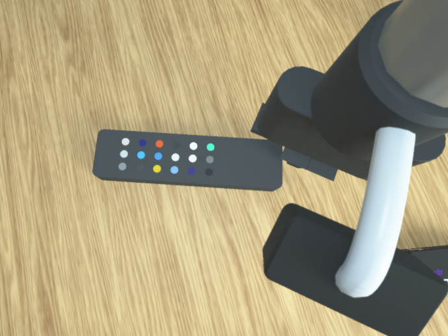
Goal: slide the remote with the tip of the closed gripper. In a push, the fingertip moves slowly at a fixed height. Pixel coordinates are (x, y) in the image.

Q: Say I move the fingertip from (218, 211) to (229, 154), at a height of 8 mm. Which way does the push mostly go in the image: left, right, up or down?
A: up

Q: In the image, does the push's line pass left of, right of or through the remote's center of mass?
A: Right of it

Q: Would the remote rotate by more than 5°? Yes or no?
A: Yes
